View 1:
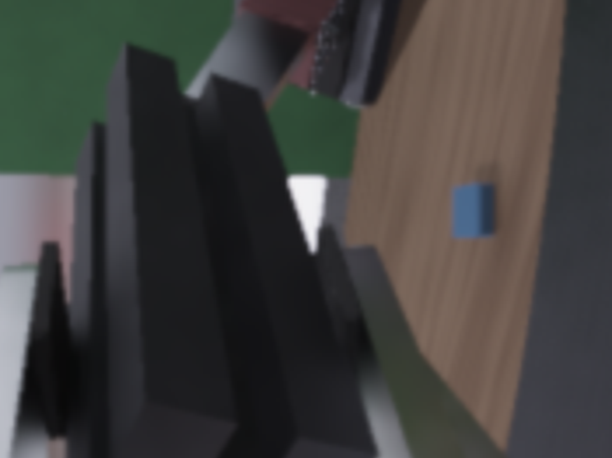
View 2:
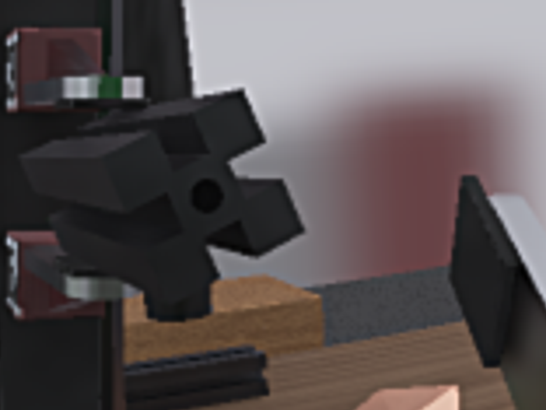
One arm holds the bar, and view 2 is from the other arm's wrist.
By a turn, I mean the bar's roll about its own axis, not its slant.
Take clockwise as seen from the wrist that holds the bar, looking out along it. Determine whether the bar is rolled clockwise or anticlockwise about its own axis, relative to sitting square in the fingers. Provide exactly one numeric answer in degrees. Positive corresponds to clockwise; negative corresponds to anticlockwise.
25
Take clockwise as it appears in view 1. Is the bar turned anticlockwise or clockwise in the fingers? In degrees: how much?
Clockwise, 25 degrees
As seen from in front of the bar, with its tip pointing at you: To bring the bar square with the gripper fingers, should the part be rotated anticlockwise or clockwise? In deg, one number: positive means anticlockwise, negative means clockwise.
-25
